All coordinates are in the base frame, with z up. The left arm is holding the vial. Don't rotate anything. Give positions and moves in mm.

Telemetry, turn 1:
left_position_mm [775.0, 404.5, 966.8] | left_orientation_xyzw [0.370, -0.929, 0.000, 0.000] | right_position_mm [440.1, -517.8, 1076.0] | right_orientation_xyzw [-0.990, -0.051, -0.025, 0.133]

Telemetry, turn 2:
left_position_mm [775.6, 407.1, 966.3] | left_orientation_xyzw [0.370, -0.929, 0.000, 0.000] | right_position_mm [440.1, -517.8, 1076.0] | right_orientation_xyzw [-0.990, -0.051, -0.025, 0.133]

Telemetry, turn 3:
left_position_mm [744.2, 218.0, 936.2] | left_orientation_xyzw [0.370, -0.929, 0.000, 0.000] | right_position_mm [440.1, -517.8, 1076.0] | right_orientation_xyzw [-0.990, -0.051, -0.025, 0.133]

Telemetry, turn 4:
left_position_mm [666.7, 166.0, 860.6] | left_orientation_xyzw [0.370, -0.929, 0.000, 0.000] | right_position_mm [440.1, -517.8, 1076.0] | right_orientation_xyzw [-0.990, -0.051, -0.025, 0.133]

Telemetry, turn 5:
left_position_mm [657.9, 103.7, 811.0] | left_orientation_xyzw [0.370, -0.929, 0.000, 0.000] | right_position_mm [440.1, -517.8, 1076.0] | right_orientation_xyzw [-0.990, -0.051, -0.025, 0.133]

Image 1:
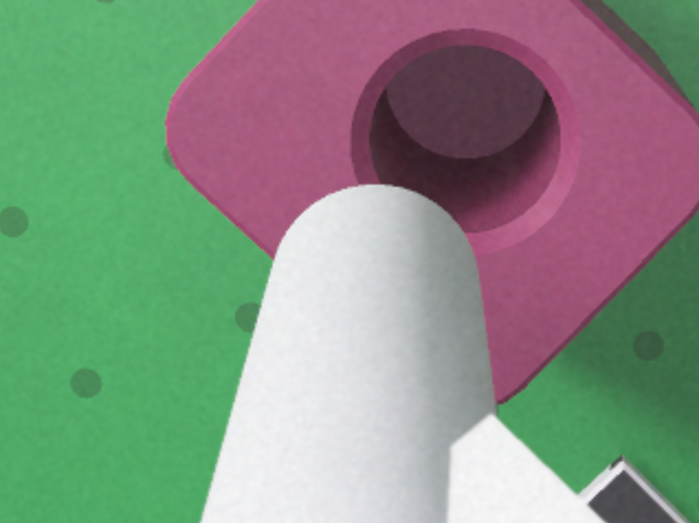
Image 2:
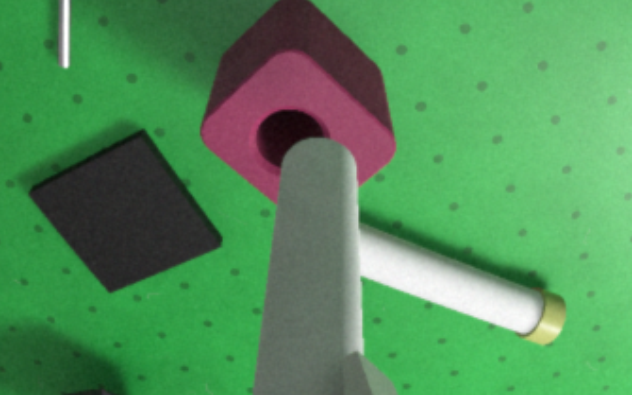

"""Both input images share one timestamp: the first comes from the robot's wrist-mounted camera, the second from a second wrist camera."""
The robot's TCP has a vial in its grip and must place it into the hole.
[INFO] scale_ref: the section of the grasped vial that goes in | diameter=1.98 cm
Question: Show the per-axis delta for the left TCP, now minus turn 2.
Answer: [-117.7, -303.4, -155.3]

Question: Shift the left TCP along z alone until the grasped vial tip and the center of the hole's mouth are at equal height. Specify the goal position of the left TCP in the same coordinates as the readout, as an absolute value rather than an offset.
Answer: [657.9, 103.7, 782.8]

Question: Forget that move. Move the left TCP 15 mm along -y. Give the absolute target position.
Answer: [657.9, 88.7, 811.0]
